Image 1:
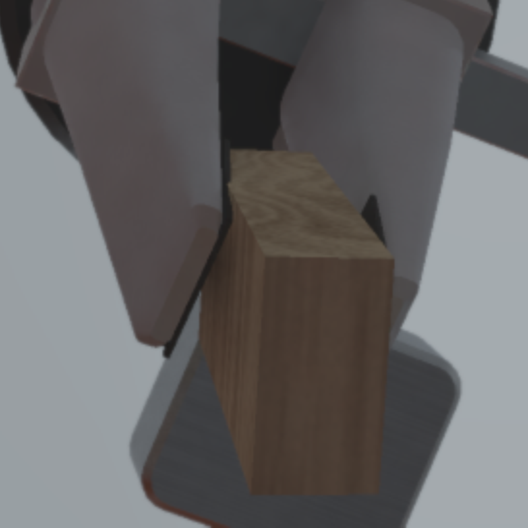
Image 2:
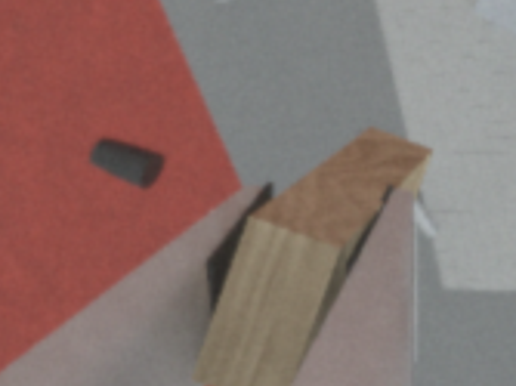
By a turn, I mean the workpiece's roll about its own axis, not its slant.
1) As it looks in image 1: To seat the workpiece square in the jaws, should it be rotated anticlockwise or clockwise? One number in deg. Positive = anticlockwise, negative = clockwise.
-19

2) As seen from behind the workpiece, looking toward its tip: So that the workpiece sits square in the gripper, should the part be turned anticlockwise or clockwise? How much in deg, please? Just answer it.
anticlockwise, 19°

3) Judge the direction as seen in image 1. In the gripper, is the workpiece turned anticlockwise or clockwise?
anticlockwise

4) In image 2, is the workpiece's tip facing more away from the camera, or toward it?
away
